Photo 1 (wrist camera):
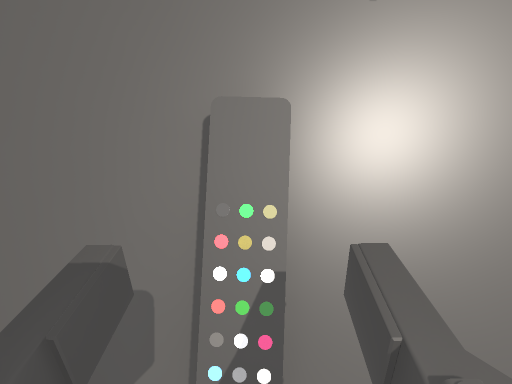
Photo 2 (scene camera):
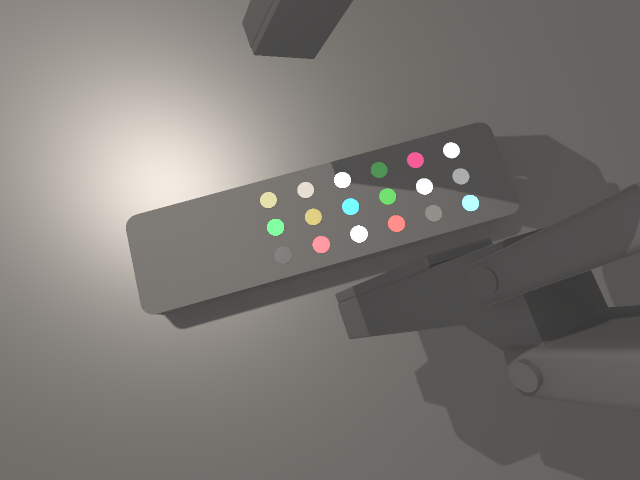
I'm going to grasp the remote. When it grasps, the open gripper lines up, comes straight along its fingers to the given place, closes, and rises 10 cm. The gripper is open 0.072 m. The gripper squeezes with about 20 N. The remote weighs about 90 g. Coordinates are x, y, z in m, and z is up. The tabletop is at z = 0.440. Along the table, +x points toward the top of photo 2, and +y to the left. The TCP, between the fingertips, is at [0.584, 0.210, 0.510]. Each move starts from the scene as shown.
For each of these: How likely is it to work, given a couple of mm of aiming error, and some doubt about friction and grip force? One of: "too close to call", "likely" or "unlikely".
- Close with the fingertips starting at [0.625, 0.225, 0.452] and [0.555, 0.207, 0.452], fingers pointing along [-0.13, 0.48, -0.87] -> likely
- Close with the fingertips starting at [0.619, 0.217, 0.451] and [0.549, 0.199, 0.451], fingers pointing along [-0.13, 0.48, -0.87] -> likely
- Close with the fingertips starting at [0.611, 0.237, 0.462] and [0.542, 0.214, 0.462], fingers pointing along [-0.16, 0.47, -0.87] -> too close to call
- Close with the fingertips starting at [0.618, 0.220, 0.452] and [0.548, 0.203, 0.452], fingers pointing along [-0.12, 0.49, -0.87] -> likely
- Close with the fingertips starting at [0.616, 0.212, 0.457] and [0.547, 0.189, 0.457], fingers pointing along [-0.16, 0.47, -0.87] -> likely
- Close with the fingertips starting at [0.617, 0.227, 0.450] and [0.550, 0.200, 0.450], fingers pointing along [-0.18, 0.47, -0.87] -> likely
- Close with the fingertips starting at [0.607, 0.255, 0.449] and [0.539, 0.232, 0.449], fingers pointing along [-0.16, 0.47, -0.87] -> likely
